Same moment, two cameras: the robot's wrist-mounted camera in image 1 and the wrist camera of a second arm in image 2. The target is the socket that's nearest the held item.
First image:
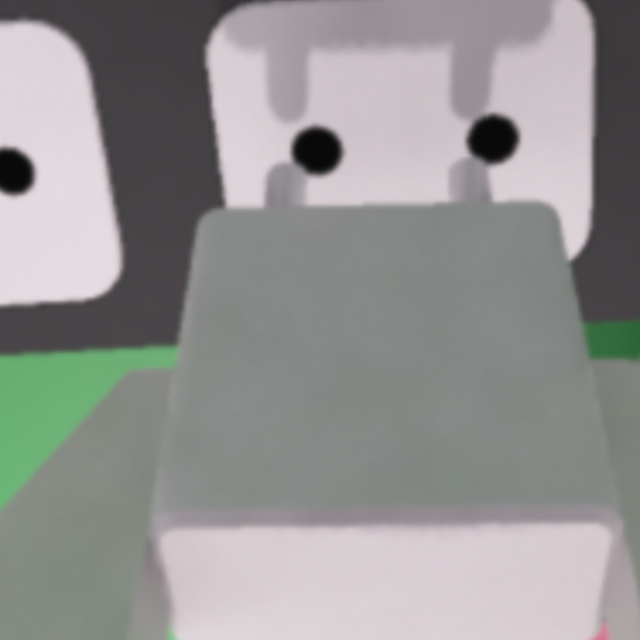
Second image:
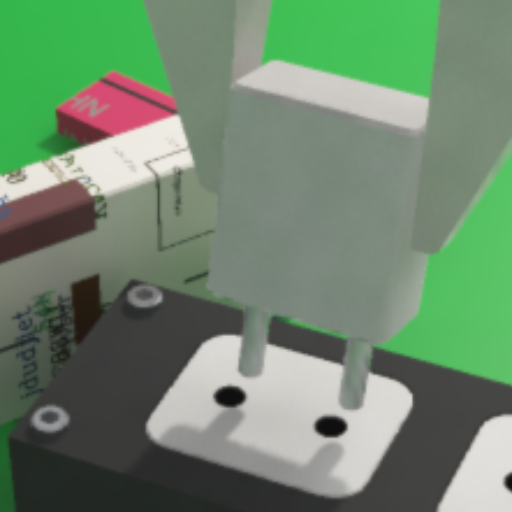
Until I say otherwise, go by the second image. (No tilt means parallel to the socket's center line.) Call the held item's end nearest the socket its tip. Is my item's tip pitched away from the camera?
No.
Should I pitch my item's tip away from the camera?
Yes.
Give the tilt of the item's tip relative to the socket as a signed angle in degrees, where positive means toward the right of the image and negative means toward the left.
-6°
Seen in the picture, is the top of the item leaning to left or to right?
right
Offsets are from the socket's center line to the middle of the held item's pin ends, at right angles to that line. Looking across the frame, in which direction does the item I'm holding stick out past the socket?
To the right.
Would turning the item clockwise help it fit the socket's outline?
No.
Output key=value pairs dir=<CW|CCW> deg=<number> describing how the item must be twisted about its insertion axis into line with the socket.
dir=CCW deg=3
